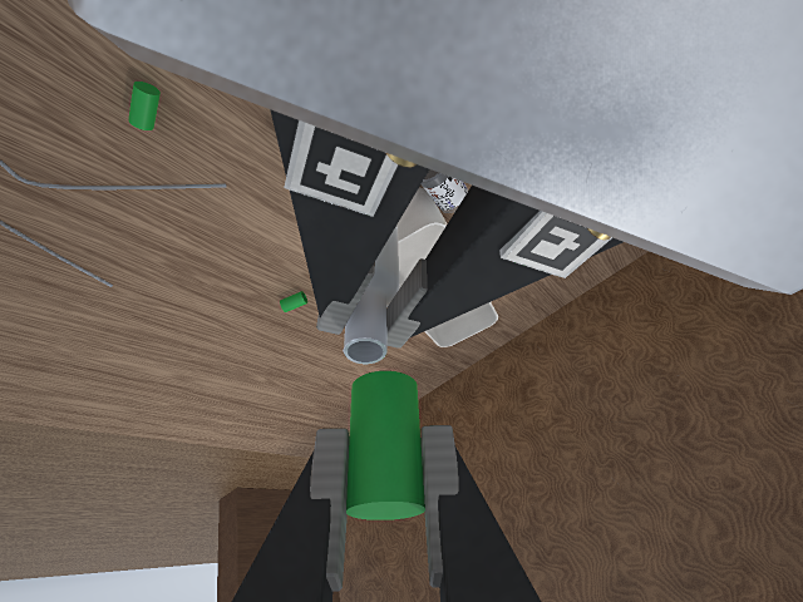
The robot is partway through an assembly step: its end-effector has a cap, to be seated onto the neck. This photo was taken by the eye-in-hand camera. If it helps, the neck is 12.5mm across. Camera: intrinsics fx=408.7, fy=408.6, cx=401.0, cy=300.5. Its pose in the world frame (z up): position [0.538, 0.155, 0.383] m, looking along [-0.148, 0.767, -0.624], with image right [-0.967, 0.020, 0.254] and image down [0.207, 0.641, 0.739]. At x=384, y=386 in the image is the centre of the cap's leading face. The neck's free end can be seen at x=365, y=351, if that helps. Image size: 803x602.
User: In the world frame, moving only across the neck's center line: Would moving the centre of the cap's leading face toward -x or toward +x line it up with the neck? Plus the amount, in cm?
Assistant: 0.52 cm +x

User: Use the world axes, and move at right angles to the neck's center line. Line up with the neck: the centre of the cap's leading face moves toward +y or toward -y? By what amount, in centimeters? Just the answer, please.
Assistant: 0.31 cm -y

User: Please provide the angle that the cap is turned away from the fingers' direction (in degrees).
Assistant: 9

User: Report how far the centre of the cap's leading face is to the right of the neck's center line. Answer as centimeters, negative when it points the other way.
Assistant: 0.56

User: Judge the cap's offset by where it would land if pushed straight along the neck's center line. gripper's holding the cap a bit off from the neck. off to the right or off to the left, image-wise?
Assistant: to the right

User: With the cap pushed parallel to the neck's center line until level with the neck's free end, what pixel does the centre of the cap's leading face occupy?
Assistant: x=384, y=357

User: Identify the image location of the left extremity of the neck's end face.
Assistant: x=343, y=351

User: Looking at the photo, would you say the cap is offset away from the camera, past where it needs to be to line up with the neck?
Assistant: Yes

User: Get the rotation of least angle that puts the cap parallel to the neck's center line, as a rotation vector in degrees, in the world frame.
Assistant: [5, 0, -1]

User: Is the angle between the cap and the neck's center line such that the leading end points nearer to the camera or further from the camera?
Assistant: nearer

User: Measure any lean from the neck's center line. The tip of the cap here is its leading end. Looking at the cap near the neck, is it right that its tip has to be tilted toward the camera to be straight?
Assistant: No

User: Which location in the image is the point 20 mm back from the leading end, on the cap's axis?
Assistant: x=385, y=460

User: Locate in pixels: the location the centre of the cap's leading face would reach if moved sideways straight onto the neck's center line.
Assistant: x=364, y=381

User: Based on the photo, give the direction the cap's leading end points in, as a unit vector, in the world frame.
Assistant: [-0.22, -0.01, -0.98]

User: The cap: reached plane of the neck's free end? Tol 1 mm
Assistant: no

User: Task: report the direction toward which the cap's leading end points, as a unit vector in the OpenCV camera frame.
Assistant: [-0.04, -0.78, 0.63]

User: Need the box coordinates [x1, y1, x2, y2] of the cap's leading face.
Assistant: [351, 370, 417, 400]

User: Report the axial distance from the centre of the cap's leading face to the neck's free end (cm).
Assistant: 0.97

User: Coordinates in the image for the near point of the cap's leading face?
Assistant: x=385, y=370

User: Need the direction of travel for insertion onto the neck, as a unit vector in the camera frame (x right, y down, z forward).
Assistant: [-0.03, -0.72, 0.69]

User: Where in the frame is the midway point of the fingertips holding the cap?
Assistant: x=385, y=437
